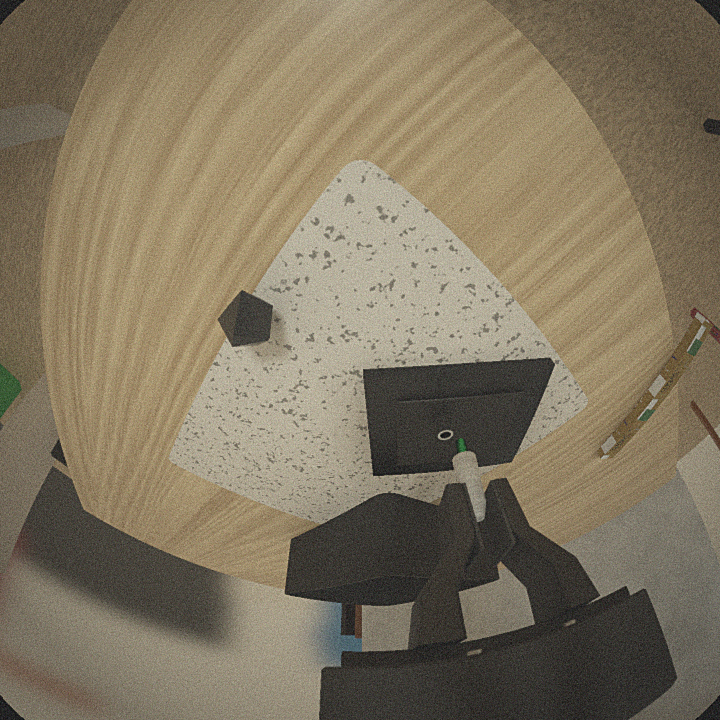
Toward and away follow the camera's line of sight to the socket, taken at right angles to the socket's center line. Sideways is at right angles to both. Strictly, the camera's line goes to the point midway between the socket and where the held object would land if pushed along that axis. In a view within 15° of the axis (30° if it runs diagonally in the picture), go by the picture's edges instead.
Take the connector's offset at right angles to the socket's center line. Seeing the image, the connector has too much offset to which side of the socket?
The right

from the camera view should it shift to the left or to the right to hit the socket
to the left

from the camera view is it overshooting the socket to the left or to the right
to the right

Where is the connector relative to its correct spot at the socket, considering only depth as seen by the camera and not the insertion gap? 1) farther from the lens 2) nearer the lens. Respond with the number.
2
